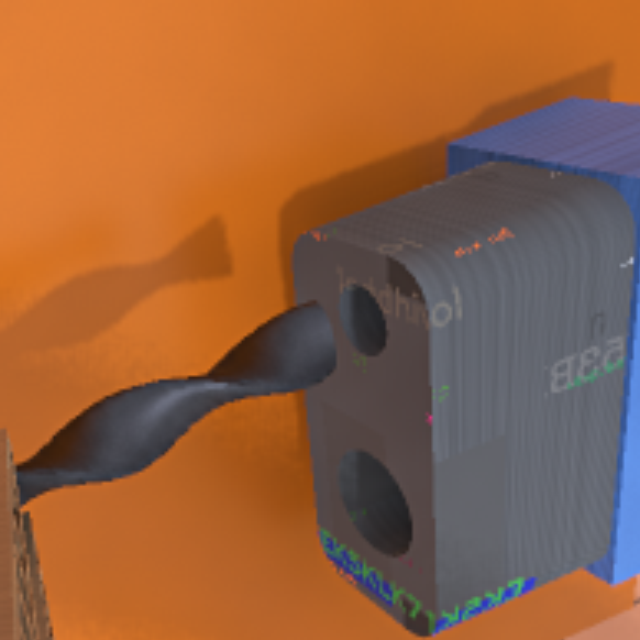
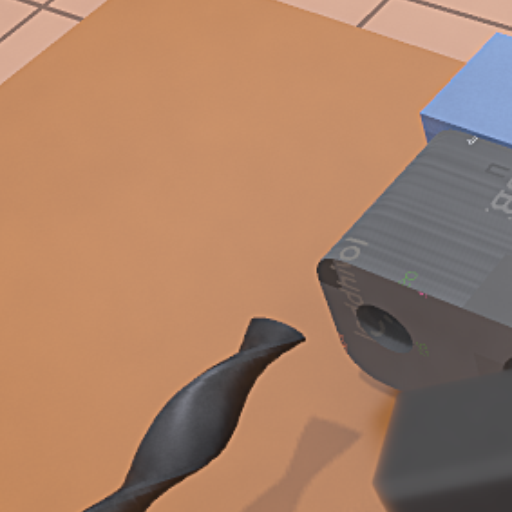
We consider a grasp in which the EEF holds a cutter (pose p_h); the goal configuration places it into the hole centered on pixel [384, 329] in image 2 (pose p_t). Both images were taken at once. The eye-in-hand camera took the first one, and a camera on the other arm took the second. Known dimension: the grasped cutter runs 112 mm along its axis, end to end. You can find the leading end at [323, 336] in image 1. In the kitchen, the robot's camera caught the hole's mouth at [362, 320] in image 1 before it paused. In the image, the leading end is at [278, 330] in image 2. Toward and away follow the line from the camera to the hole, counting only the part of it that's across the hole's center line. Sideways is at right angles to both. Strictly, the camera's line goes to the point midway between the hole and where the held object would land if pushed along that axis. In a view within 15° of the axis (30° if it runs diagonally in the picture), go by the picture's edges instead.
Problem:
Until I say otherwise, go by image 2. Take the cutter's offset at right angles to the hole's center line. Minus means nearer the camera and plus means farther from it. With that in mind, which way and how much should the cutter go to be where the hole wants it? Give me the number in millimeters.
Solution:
+7.1 mm
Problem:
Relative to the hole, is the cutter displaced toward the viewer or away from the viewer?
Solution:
Toward the viewer
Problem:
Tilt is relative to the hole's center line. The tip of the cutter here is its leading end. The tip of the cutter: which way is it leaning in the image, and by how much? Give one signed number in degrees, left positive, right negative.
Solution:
2°
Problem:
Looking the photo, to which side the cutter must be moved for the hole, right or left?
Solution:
Right
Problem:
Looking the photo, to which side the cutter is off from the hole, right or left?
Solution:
Left
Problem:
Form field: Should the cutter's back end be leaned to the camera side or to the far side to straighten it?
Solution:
The back end should be leaned 4° to the far side.
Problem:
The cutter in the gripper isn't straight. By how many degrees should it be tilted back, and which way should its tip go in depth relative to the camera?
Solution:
4°, tip toward the camera
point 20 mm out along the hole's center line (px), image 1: [264, 359]
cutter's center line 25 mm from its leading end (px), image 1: [189, 402]
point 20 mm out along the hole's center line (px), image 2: [322, 402]
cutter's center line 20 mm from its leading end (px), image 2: [210, 408]
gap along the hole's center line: 17.4 mm
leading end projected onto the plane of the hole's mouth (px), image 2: [335, 267]
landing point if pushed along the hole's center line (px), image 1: [416, 300]
